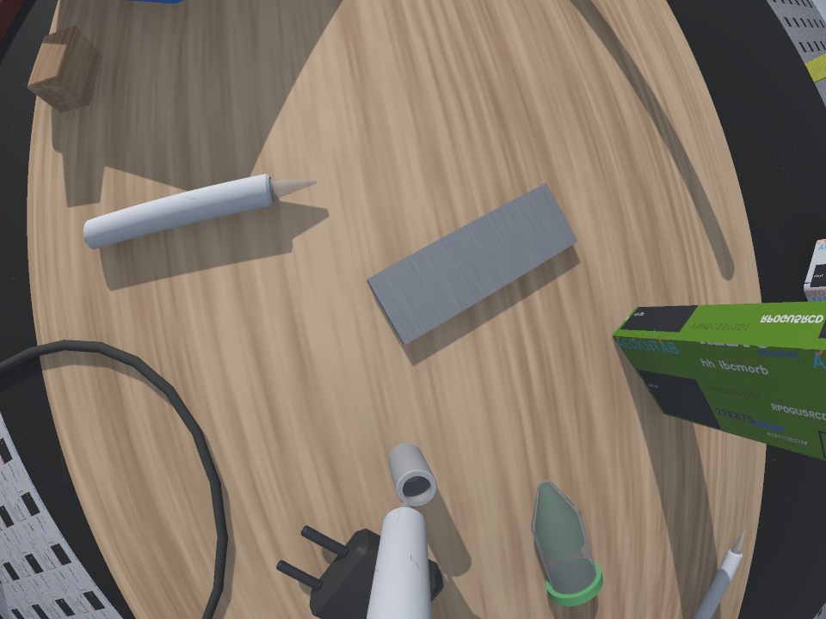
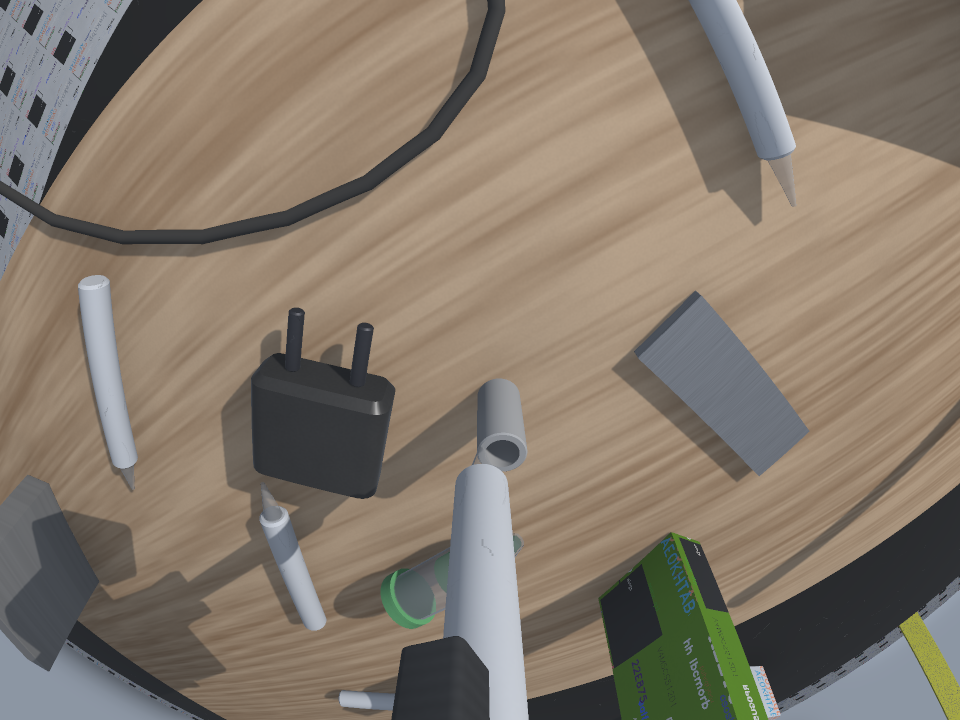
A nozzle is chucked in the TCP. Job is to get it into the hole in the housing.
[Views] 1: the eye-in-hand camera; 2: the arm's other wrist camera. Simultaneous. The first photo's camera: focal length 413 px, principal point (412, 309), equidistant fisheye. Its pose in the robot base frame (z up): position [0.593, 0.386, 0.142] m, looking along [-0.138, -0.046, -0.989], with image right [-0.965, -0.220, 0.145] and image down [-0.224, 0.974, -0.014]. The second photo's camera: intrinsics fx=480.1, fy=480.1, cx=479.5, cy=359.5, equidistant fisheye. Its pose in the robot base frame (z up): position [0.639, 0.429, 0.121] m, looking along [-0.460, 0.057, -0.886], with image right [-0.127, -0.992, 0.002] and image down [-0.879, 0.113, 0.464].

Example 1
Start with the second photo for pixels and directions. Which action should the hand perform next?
Swing the nozzle's back end 9.1 deg away from the camera, pivoting on its tip. Shift the nozzle 5.1 mm right and 2.0 mm away from the camera. Then slide it straight in.
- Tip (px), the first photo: (405, 502)
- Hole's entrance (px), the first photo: (417, 489)
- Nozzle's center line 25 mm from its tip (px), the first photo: (403, 540)
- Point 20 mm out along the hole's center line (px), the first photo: (429, 519)
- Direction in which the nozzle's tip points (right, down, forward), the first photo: [0.00, 0.07, 1.00]
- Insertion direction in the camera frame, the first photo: [-0.15, 0.01, 0.99]
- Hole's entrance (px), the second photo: (502, 453)
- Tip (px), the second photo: (481, 449)
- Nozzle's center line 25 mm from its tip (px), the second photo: (481, 509)
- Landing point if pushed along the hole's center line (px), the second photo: (481, 448)
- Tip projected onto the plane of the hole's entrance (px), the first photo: (405, 502)
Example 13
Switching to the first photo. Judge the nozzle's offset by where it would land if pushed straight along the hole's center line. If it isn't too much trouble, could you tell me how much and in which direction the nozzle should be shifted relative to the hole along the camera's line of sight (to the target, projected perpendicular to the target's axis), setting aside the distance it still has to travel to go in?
3.1 mm toward the camera
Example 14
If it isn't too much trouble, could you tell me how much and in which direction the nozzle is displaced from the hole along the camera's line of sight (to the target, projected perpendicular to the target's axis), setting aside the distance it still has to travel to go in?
3.1 mm away from the camera
